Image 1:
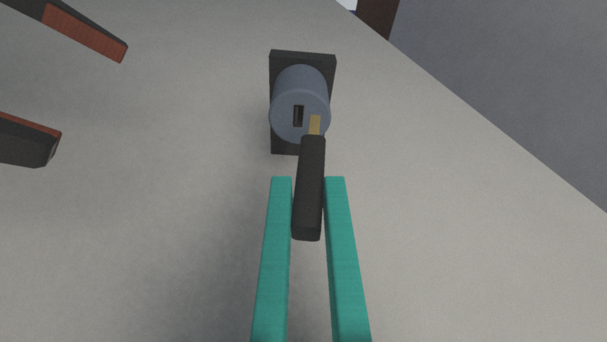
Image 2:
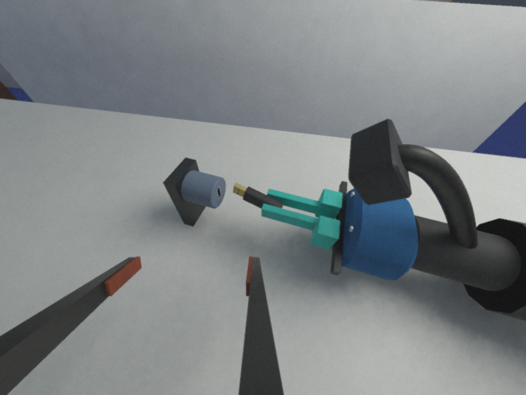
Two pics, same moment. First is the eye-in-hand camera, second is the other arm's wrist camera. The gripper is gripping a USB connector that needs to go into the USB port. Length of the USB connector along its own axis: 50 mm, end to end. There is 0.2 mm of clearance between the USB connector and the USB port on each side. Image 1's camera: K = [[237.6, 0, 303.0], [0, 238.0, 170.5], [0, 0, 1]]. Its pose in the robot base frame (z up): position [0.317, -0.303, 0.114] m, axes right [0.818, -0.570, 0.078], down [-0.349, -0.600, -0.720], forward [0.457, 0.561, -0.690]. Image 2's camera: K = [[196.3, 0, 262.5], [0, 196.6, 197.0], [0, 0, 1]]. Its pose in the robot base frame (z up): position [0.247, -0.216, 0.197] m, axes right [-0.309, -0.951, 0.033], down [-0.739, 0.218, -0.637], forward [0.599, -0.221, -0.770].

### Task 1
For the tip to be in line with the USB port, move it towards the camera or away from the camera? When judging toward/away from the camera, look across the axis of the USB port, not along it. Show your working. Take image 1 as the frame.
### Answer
Image 1: tip at (314, 124), USB port at (298, 116)
Image 2: tip at (234, 187), USB port at (218, 192)
Let g be the gap along the axis, d the offset away from image 1's camera, and s the offset to the right in image 1
s ≈ 7.8 mm
In image 1 it looks 3.1 mm out along the axis: 0.51 g + 0.86 d - 0.05 s = 3.1
In image 2 it looks 12.6 mm out along the axis: 0.93 g + 0.32 d + 0.2 s = 12.6
Solving: g = 13.2 mm, d = -3.7 mm
=> Away
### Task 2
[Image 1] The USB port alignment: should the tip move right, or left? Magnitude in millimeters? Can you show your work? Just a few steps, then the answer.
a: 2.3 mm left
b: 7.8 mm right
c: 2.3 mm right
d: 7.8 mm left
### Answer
Tip at (314, 124), USB port at (298, 116)
Gap along the axis ≈ 13.3 mm
Pushed straight in, it lands at (314, 109)
Its miss has a component of 15.9 px right
Scale that way ≈ 2.04 px/mm
Offset = 15.9 / 2.04 = 7.8 mm
=> d
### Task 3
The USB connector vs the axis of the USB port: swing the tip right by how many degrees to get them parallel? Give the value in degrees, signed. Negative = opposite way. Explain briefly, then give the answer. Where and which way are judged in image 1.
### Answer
Tip at (314, 124)
30 mm back along its center line: (309, 183)
If it were straight, that would be at (317, 171)
The difference has a component of 6.9 px left
At about 2.75 px/mm, that's 6.9 / 2.75 = 2.5 mm
Its tail end leans asin(2.5 / 30) = 5° that way, so its tip points right
=> -5
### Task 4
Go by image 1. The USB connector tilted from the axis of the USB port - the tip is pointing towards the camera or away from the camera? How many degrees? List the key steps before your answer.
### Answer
Tip at (314, 124)
30 mm back along its center line: (309, 183)
If it were straight, that would be at (317, 171)
The difference has a component of 13.2 px away from the camera
At about 1.94 px/mm, that's 13.2 / 1.94 = 6.8 mm
Its tail end leans asin(6.8 / 30) = 13° that way, so its tip points towards the camera
=> 13° towards
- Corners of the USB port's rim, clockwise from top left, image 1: (293, 104), (304, 105), (302, 127), (292, 126)
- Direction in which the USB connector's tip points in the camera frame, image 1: [0.09, -0.83, 0.54]
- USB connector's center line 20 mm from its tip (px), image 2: (252, 196)
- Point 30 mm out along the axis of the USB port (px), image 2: (248, 200)
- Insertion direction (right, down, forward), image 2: [-0.95, -0.25, 0.17]
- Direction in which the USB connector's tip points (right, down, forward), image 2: [-0.90, -0.44, 0.02]
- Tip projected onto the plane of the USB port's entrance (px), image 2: (221, 184)
